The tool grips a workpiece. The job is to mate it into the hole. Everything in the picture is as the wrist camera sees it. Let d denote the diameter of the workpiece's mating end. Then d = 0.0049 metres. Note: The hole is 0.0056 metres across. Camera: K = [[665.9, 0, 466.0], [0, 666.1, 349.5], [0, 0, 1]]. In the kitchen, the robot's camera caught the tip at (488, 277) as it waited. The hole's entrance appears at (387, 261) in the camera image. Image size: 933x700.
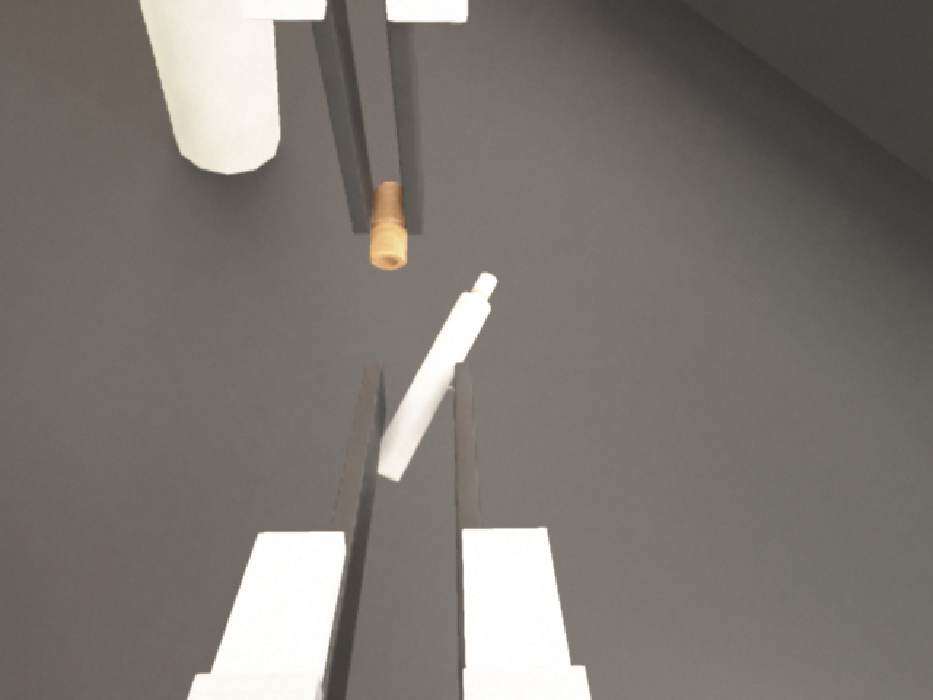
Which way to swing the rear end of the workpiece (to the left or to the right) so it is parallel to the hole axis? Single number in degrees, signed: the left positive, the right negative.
-27
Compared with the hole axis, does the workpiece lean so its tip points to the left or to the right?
right
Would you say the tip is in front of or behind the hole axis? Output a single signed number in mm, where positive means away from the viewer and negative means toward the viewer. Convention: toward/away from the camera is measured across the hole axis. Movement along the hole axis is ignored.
5.4
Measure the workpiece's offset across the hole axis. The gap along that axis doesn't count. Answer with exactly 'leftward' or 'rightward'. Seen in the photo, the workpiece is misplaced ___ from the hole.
rightward
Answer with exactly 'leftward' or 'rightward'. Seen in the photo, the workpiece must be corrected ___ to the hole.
leftward
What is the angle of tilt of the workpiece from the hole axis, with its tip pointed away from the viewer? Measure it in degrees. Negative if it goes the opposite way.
-2
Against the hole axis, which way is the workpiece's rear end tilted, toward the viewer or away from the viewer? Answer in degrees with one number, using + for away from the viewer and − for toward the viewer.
2
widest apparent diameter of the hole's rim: 20 px
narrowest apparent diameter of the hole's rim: 10 px
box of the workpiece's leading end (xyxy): [481, 272, 496, 282]
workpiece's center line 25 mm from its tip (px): (449, 350)
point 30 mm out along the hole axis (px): (383, 362)
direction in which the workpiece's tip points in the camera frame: [0.45, -0.84, 0.31]
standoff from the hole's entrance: 1.8 mm
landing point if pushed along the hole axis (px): (488, 272)
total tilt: 27°
